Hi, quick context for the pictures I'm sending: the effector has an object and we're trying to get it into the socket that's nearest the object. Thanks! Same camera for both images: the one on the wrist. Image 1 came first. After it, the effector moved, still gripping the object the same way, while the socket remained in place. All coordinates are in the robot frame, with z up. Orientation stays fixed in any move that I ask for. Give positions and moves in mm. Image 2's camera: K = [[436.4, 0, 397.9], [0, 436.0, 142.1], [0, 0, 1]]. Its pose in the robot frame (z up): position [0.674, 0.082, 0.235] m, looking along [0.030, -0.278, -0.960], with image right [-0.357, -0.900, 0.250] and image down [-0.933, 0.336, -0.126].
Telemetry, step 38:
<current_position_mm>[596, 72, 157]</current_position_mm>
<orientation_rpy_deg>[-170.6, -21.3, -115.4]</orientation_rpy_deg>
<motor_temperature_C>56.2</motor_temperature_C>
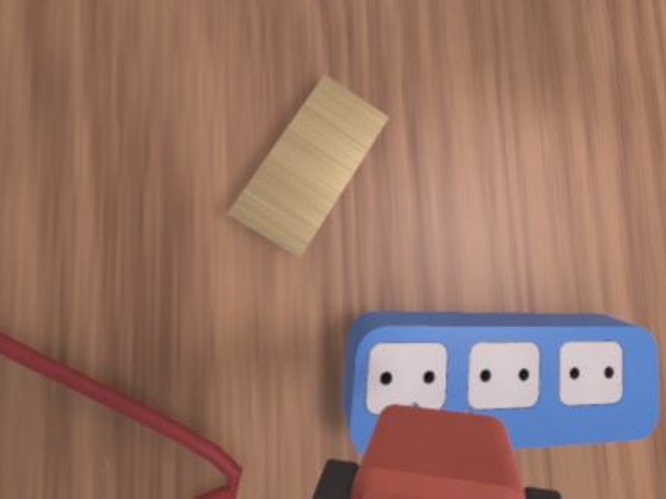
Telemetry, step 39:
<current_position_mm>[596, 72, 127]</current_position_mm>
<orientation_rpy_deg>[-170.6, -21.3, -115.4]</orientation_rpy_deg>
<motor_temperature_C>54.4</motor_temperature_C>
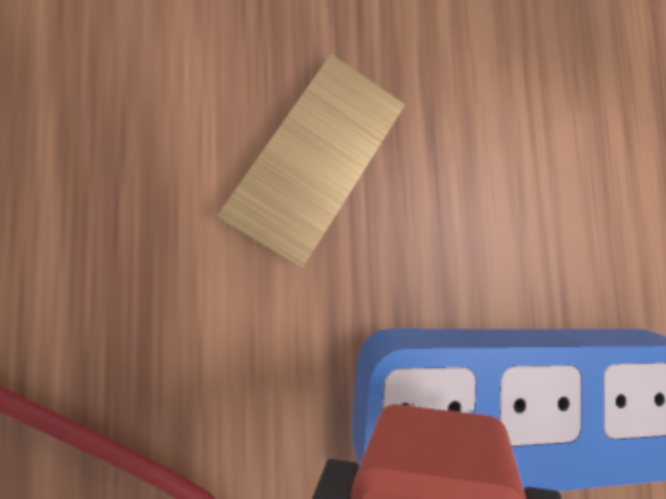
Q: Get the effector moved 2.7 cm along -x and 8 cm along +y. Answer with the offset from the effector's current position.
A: [-27, 80, 0]
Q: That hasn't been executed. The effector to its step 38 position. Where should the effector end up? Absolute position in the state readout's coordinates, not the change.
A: [596, 72, 157]
